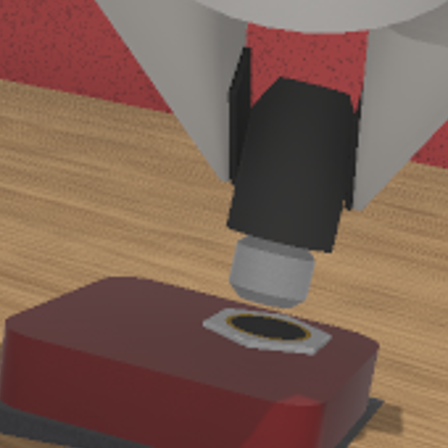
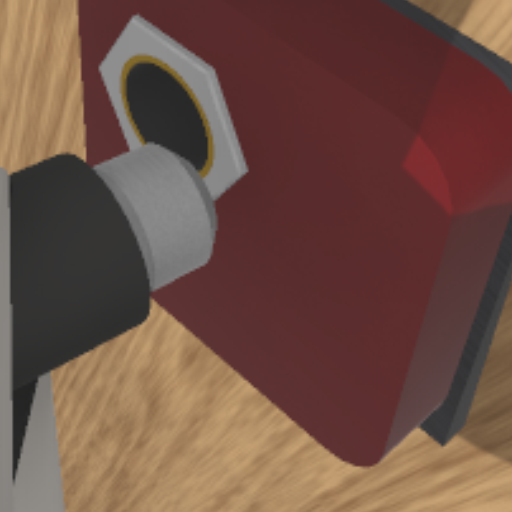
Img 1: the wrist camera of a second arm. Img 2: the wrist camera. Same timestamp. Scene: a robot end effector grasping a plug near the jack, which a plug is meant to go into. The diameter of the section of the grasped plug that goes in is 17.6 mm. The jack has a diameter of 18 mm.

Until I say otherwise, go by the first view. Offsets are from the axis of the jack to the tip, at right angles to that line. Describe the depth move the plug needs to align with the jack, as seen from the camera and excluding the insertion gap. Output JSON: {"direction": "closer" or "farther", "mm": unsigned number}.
{"direction": "farther", "mm": 16}
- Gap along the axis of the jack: 10 mm
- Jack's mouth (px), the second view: [166, 119]
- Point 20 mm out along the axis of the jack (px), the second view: [55, 182]
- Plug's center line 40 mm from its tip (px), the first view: [306, 120]
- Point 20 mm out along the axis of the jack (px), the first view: [283, 244]

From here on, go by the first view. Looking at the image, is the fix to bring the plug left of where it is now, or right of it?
The fix is to bring it right.

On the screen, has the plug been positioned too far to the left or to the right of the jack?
It has been positioned too far to the left.
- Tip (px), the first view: [264, 301]
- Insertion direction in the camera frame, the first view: [-0.20, 0.93, 0.32]
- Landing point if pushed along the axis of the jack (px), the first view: [257, 343]
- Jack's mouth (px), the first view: [268, 327]
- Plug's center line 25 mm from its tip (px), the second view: [20, 276]

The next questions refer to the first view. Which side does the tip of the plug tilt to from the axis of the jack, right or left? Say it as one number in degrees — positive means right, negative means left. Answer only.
-3

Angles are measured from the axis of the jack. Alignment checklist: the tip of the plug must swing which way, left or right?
right

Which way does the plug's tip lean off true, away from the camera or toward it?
Toward

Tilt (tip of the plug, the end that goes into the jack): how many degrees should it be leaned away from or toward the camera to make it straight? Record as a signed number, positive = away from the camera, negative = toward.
7°
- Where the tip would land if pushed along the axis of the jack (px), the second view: [242, 165]
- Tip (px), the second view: [189, 198]

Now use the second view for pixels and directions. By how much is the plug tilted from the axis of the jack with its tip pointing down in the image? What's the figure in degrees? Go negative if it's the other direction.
7

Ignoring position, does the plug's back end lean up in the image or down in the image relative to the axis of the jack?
Up
